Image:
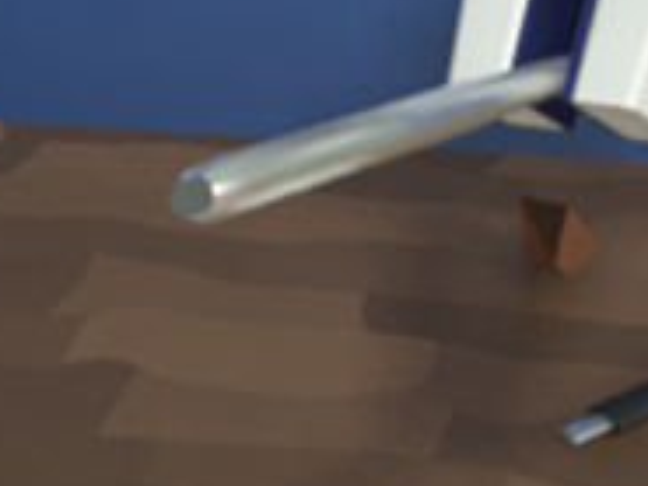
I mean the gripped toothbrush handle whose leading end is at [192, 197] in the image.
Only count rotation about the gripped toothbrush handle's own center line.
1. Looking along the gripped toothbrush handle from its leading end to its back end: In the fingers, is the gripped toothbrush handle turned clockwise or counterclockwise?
counterclockwise
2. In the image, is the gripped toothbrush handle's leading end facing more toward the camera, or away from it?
toward
